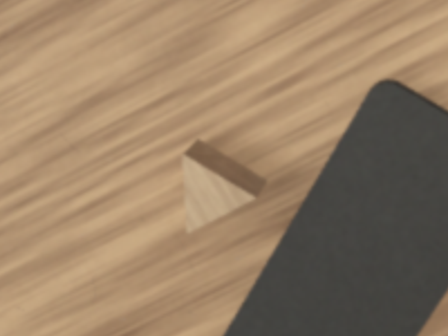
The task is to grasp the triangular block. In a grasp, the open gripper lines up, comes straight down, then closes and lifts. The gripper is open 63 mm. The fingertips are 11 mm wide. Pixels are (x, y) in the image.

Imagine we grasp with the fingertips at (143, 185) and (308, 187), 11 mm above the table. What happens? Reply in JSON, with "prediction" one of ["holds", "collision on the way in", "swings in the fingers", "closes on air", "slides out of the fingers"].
{"prediction": "holds"}
